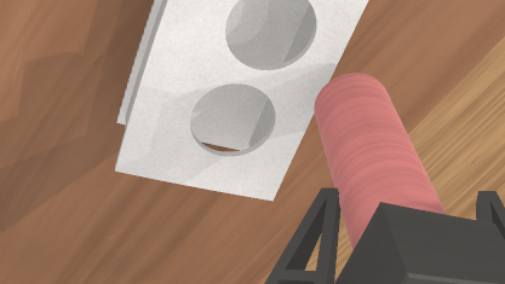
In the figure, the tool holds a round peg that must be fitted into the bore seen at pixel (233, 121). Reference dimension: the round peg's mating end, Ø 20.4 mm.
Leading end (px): (351, 106)
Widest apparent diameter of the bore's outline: 86 px
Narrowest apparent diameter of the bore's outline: 72 px
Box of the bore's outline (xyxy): [190, 83, 275, 156]
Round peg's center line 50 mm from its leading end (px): (400, 233)
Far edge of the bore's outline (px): (248, 153)
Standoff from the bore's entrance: 9 mm
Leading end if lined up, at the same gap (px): (237, 139)
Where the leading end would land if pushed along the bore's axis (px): (342, 89)

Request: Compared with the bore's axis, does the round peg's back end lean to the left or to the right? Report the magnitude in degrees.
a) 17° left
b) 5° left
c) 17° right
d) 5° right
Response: b

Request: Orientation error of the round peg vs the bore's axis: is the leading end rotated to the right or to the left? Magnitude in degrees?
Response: Right, 5°

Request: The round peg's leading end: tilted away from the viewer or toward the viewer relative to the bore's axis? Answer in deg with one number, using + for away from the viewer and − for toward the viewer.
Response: 3
